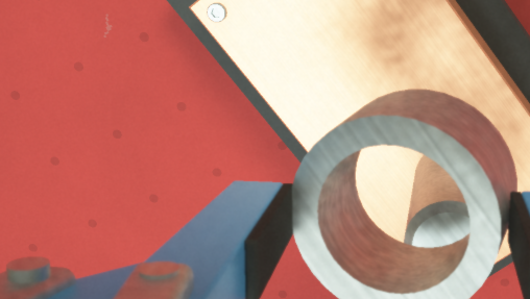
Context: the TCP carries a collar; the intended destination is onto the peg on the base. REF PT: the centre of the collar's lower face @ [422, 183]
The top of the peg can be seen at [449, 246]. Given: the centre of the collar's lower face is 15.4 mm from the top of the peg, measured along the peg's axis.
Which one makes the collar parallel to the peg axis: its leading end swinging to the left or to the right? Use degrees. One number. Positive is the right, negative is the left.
-11
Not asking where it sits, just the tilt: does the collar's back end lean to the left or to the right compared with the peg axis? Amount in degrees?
11° left
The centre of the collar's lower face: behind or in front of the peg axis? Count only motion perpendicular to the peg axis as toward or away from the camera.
in front
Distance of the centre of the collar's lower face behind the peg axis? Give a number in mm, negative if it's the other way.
-20.3
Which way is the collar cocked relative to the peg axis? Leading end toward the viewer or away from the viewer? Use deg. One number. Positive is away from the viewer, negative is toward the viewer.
1
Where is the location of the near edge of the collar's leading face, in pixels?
[429, 89]
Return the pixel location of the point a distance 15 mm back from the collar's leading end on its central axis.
[401, 209]
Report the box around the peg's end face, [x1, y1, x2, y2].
[412, 212, 486, 280]
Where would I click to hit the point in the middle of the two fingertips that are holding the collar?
[401, 212]
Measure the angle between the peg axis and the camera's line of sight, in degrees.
25
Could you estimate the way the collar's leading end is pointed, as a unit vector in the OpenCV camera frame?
[0.24, -0.30, 0.92]
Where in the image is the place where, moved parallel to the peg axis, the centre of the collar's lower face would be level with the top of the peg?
[425, 157]
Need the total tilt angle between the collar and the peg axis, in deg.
11
